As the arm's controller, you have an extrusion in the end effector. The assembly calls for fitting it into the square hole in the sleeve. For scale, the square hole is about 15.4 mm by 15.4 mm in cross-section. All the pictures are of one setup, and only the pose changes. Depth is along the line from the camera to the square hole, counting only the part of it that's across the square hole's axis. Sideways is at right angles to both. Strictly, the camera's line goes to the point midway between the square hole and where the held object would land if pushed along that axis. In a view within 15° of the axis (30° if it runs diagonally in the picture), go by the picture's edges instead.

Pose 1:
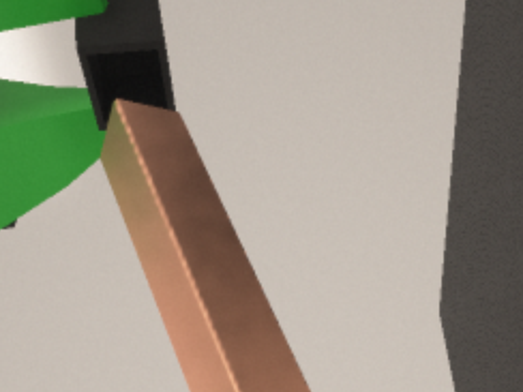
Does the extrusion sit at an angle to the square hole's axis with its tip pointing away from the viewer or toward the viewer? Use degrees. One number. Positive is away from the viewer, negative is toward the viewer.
-6

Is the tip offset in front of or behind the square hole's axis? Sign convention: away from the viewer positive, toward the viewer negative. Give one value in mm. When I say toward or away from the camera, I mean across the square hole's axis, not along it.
2

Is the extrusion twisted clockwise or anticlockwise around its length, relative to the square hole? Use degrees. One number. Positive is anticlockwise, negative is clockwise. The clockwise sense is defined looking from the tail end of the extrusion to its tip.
-26

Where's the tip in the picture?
(140, 137)

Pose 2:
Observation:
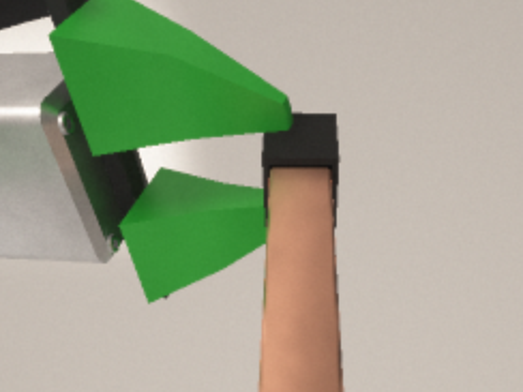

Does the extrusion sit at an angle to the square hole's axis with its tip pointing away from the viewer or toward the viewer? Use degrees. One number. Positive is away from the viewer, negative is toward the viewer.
0

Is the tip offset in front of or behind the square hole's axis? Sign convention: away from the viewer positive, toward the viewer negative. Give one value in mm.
0

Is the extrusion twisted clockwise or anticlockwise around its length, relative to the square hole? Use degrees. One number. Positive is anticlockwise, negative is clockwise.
0

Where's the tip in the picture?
(300, 197)

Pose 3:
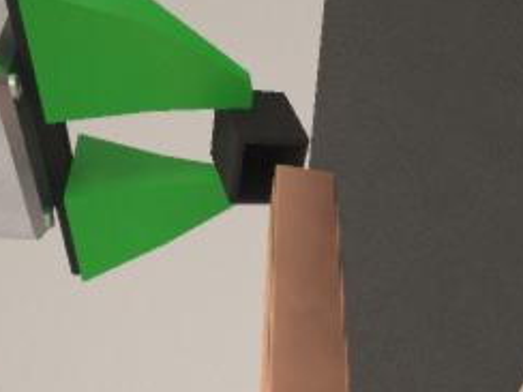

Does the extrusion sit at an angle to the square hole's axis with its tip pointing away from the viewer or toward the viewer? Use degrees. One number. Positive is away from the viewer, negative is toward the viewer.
12

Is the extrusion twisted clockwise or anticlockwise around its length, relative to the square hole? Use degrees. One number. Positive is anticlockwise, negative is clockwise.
3

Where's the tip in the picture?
(301, 197)

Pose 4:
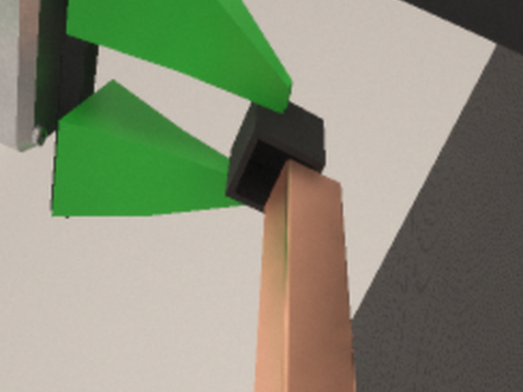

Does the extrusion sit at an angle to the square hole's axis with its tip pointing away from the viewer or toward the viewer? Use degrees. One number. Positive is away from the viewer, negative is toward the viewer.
0

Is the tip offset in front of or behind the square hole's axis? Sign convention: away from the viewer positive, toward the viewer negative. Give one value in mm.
4

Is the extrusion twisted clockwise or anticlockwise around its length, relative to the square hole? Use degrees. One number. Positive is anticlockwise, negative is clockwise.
1

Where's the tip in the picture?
(302, 197)

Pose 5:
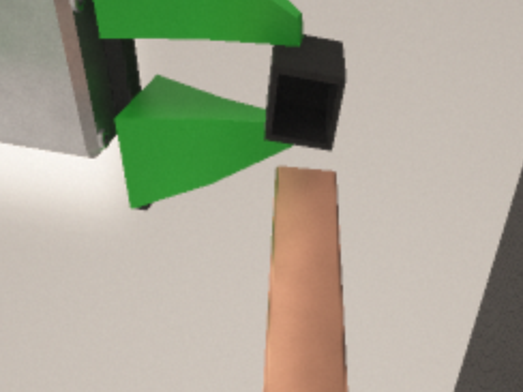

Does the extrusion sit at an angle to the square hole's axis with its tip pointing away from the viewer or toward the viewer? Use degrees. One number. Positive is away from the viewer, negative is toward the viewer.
0

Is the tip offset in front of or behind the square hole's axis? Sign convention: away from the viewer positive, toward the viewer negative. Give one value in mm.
10

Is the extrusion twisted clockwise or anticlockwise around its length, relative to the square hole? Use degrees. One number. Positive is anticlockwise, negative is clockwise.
4

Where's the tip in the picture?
(303, 196)
